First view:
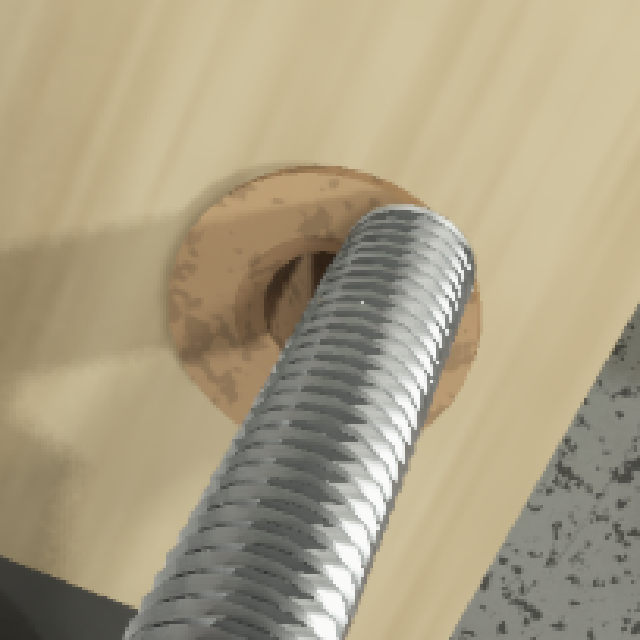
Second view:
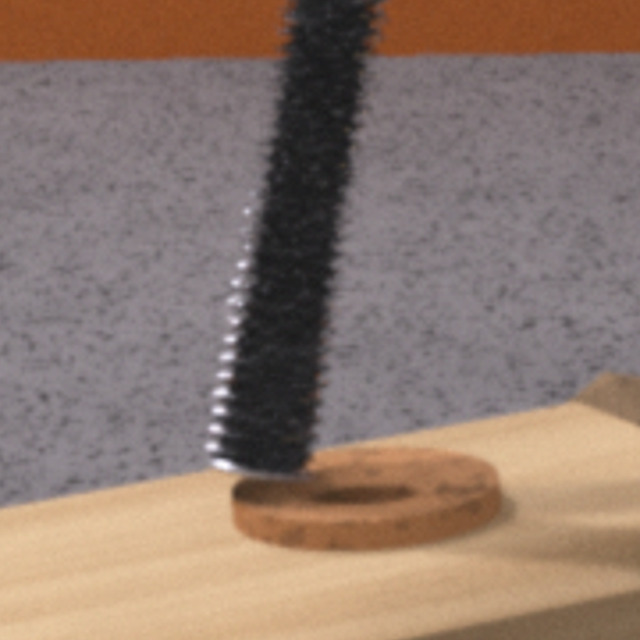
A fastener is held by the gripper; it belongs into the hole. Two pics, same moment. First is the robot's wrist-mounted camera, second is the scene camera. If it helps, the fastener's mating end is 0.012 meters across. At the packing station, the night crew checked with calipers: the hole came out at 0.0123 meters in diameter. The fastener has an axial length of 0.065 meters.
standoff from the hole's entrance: 1.7 mm
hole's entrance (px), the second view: (364, 482)
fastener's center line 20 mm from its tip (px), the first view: (352, 391)

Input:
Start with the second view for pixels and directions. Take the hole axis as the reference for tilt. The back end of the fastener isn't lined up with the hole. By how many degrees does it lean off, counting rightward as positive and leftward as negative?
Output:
+14°

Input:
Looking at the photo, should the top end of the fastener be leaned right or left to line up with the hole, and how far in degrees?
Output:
Left, 14°

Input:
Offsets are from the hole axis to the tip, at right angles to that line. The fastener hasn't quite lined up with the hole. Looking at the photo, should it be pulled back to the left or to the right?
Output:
It should be pulled back to the right.

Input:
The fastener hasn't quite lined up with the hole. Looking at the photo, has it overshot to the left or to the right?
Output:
It has overshot to the left.
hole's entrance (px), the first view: (325, 320)
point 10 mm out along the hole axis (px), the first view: (297, 358)
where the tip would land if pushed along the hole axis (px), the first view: (416, 252)
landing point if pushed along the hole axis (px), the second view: (259, 489)
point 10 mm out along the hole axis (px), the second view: (358, 389)

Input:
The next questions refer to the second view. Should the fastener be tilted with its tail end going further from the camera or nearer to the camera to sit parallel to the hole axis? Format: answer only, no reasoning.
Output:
nearer

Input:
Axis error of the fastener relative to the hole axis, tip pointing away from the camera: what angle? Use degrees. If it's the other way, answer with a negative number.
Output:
-9
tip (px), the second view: (258, 473)
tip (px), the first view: (413, 257)
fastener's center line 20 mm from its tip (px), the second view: (289, 285)
